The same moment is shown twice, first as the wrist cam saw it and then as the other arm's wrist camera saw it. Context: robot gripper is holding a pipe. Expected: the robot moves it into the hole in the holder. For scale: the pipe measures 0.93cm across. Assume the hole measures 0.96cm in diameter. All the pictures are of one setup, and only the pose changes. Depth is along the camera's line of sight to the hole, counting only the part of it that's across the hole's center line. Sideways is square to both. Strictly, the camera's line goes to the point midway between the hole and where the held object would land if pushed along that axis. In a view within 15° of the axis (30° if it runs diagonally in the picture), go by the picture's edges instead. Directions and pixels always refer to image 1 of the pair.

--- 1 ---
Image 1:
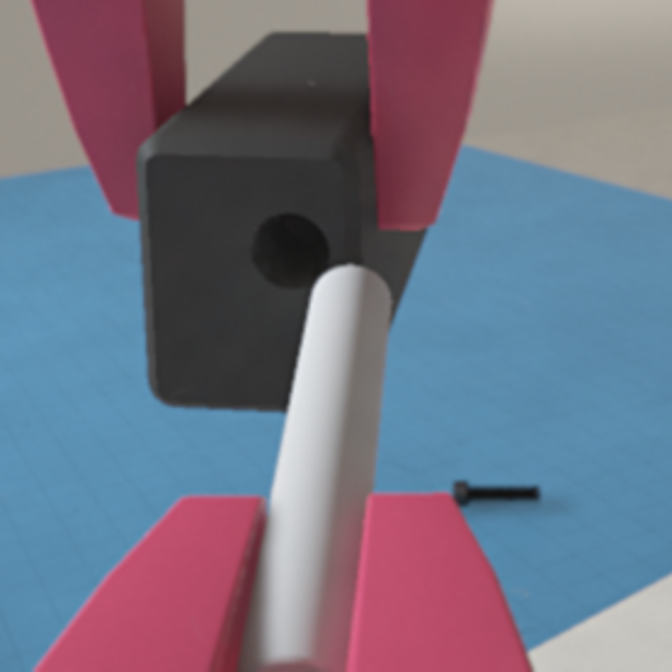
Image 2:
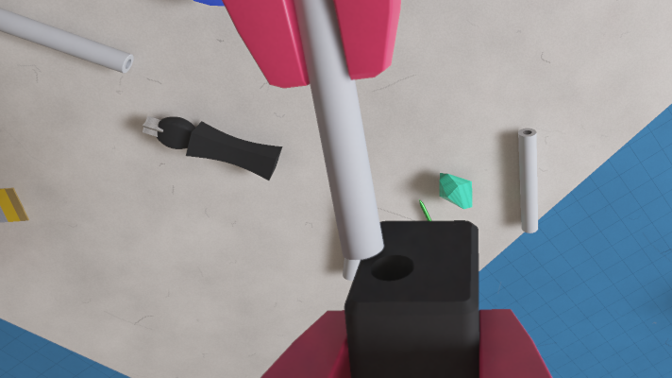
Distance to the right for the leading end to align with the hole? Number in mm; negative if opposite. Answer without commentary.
-9.3

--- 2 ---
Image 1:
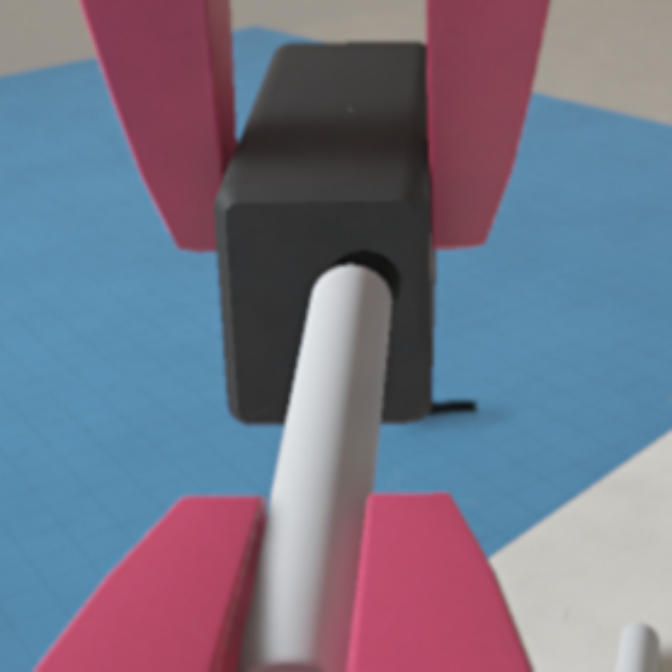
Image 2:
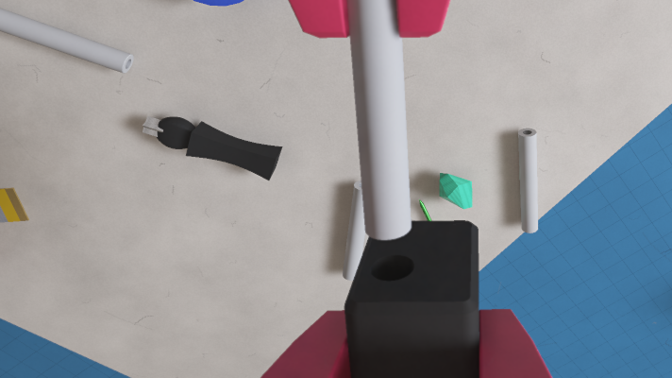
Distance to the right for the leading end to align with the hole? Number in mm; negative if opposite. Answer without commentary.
+1.2

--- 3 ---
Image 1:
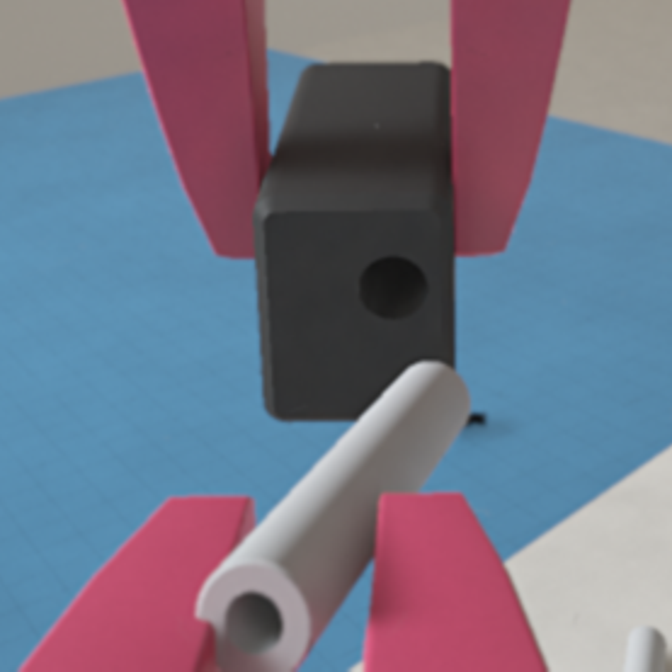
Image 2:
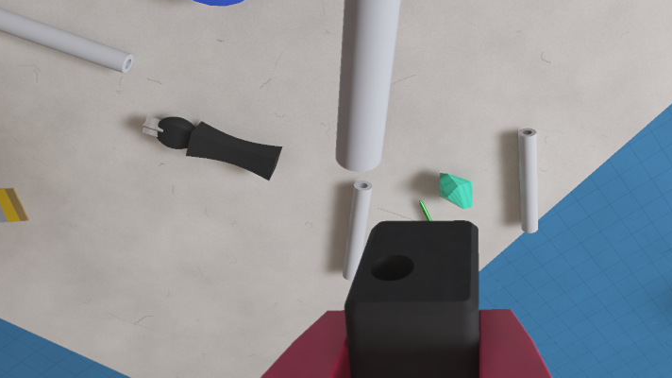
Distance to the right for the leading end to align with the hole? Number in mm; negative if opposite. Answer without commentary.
-5.9
